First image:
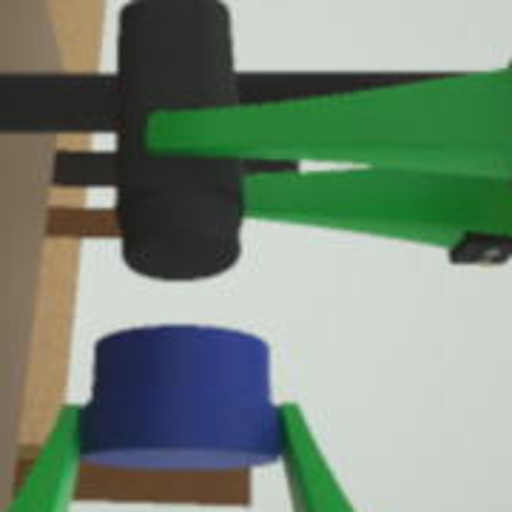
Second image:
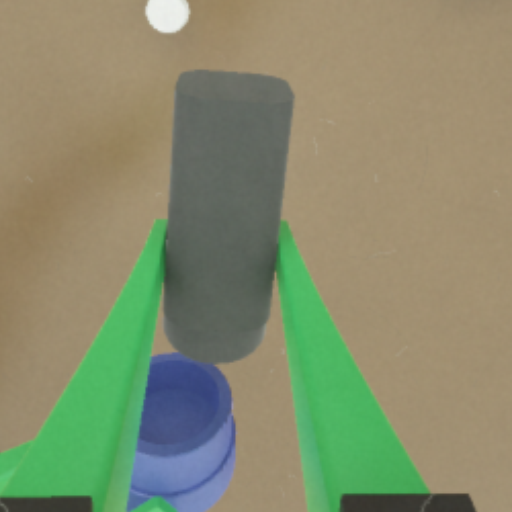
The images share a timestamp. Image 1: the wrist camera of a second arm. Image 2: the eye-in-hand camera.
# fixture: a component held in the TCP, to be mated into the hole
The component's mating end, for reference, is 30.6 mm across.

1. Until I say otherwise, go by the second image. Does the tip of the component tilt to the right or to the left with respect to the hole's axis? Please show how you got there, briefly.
Tip at (214, 328)
50 mm back along its center line: (227, 172)
If it were straight, that would be at (215, 175)
The difference has a component of 11.8 px to the right
At about 3.65 px/mm, that's 11.8 / 3.65 = 3.2 mm
Its back end leans asin(3.2 / 50) = 4° that way, so its tip points to the left
=> Left
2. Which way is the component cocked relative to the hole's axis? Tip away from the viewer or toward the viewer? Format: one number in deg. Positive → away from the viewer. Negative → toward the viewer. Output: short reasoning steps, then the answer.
Tip at (214, 328)
50 mm back along its center line: (227, 172)
If it were straight, that would be at (215, 175)
The difference has a component of 3.2 px away from the viewer
At about 1.6 px/mm, that's 3.2 / 1.6 = 2.0 mm
Its back end leans asin(2.0 / 50) = 2° that way, so its tip points toward the viewer
=> -2
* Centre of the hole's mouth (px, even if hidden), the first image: (182, 347)
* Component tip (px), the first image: (181, 259)
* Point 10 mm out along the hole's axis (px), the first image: (182, 304)
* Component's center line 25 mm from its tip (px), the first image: (179, 175)
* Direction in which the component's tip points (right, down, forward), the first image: [0.03, 0.89, -0.46]
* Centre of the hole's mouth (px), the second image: (169, 398)
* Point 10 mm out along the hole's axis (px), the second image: (169, 372)
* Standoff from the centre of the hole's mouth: 25.9 mm
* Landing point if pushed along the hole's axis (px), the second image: (213, 396)
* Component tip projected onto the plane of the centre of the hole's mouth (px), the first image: (180, 361)
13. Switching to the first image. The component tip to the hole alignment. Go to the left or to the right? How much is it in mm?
Right, 0.4 mm
